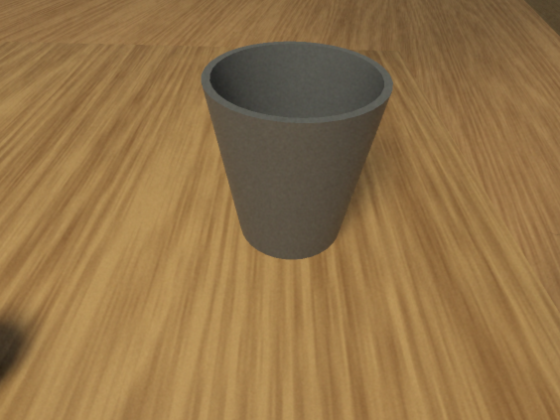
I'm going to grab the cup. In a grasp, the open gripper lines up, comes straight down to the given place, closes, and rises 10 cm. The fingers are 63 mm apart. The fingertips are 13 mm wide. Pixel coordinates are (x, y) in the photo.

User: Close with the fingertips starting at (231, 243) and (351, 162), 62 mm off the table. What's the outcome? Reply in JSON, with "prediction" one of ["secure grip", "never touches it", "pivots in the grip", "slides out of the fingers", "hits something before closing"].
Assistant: {"prediction": "hits something before closing"}
